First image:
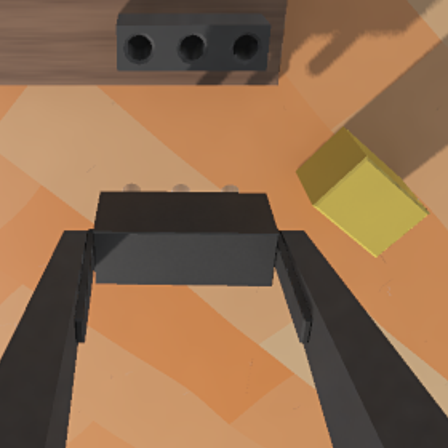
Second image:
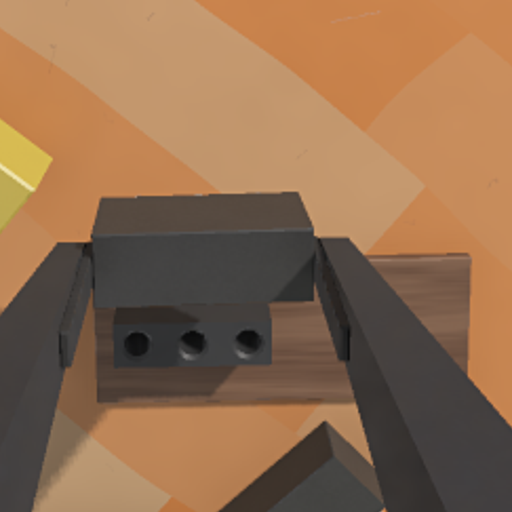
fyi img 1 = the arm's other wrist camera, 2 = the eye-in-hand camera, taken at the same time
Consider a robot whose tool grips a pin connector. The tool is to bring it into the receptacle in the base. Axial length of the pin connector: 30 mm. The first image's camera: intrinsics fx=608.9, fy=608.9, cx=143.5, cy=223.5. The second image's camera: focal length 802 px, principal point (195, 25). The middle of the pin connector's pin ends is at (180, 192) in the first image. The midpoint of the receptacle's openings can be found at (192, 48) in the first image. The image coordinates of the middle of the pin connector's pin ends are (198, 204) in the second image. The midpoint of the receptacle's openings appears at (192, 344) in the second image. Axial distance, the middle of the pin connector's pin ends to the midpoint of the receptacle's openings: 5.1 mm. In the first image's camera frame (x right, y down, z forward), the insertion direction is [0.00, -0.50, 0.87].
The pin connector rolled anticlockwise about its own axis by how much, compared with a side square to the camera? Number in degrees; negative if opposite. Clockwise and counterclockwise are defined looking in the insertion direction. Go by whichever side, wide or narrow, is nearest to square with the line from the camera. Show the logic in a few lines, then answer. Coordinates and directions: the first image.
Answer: Across its leading end, its midline runs from (123, 191) to (238, 193)
Square to the camera, that would run from (123, 196) to (238, 188)
So it's rolled about 5° clockwise
Answer: -5
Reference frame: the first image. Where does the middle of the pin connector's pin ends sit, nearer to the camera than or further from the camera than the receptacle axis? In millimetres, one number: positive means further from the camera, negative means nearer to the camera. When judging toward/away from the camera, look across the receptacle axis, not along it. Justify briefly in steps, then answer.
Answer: The first image: leading end at (180, 192), receptacle at (192, 48)
The second image: leading end at (198, 204), receptacle at (192, 344)
Let g be the gap along the axis, d the offset away from the first image's camera, and s the offset to the right in the first image
s ≈ -8.4 mm
In the first image it looks 31.8 mm out along the axis: 0.25 g + 0.96 d + 0.11 s = 31.8
In the second image it looks -26.4 mm out along the axis: 0.51 g - 0.84 d + 0.19 s = -26.4
Solving: g = 5.3 mm, d = 32.7 mm
Answer: 32.7
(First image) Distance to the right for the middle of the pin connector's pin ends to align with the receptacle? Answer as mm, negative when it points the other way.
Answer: 8.4
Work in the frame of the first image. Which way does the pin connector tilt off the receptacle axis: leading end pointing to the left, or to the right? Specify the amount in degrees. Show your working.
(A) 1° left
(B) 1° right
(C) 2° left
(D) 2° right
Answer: Leading end at (180, 192)
20 mm back along its center line: (183, 235)
If it were straight, that would be at (185, 234)
The difference has a component of 2.5 px to the left
At about 4.61 px/mm, that's 2.5 / 4.61 = 0.5 mm
Its rear end leans asin(0.5 / 20) = 1° that way, so its leading end points to the right
Answer: B
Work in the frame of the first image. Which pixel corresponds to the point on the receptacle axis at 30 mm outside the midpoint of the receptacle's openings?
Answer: (204, 89)
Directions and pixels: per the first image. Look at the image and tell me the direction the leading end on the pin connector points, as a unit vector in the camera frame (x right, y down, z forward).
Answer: [0.02, -0.51, 0.86]
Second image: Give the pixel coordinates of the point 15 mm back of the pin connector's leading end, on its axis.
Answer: (200, 234)
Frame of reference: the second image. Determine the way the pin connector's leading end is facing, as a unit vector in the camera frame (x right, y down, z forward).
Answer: [-0.03, -0.14, 0.99]
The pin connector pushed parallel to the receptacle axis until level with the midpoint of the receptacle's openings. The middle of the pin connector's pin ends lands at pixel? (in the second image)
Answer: (198, 195)
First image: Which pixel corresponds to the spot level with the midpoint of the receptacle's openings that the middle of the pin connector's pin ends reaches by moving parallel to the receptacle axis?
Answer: (179, 183)
